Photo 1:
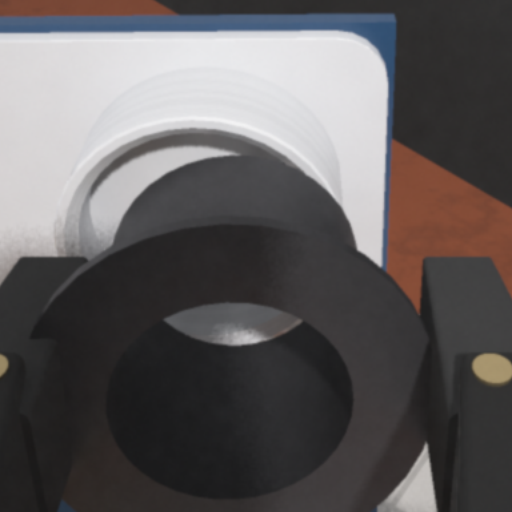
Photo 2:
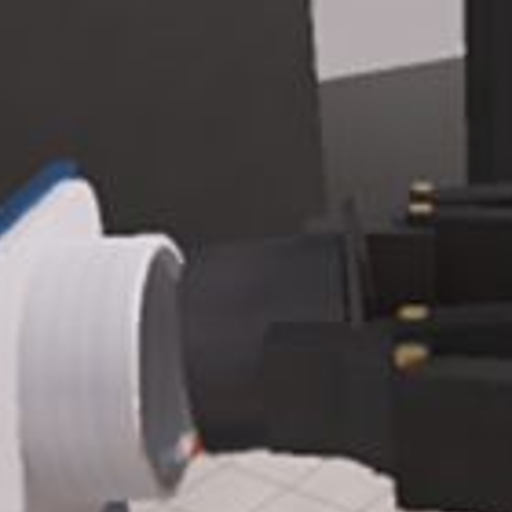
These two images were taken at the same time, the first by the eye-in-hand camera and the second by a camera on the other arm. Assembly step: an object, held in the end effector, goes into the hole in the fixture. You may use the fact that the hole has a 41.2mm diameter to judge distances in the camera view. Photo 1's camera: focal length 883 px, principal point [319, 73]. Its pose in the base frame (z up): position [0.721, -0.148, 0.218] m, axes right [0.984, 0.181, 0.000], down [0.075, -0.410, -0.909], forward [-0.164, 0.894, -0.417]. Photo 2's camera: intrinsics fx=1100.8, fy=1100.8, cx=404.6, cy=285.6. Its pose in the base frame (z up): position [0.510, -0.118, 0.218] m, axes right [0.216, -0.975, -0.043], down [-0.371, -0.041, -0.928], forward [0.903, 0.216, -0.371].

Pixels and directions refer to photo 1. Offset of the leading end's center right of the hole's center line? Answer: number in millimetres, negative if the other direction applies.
6

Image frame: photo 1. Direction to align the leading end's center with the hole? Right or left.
left

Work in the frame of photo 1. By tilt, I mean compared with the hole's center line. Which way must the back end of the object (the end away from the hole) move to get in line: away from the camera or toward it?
Away from the camera

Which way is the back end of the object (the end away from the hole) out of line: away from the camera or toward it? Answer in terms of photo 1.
Toward it

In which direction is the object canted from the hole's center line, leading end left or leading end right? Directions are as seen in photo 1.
left

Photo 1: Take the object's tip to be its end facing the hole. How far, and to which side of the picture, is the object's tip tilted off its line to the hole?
2° to the left

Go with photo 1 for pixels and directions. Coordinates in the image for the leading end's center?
[235, 265]

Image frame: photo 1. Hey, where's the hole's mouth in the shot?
[200, 246]

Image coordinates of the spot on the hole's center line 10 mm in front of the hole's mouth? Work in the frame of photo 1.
[194, 284]

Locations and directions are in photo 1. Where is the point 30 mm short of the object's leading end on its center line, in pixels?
[231, 393]

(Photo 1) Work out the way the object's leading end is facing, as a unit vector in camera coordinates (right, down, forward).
[-0.07, -0.36, 0.93]

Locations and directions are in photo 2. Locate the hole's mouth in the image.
[169, 366]

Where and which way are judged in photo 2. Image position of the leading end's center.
[203, 352]

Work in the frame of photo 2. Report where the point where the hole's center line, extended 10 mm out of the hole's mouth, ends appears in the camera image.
[223, 365]

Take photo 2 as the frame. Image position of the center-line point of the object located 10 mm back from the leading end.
[255, 346]

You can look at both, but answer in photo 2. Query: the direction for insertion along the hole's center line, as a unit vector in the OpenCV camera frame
[-1.00, 0.03, 0.03]

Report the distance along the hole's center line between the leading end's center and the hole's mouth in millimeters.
5 mm

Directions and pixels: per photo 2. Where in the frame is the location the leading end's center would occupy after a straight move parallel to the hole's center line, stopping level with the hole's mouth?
[176, 353]

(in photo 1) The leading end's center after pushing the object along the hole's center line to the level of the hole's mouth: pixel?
[237, 246]
